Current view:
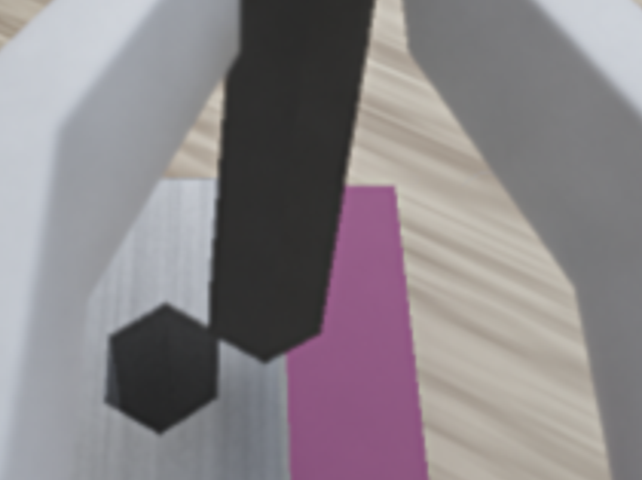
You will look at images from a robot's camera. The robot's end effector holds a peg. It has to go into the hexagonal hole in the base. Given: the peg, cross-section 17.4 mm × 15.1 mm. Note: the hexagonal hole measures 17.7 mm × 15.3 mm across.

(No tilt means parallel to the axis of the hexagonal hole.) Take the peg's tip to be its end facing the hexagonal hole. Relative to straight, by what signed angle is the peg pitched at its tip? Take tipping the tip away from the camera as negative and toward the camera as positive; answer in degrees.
+10.2°
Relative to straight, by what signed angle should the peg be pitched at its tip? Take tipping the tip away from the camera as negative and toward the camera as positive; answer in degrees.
-10.2°
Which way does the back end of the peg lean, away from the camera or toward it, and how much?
Away from the camera, 10.2 degrees.
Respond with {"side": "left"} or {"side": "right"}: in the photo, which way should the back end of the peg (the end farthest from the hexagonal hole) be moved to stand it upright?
{"side": "left"}
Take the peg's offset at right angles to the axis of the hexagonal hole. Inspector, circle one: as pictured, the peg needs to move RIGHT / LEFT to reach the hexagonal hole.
Left
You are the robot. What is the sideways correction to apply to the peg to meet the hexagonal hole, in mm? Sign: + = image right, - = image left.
-13.9 mm
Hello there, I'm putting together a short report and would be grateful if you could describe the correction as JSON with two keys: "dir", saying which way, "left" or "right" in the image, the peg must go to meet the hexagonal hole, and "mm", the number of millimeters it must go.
{"dir": "left", "mm": 13.9}
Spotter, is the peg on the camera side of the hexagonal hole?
No
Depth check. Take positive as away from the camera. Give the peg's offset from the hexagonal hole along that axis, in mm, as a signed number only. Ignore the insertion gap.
+2.0
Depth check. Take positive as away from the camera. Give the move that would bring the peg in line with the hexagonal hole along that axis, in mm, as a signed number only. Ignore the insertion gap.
-2.0
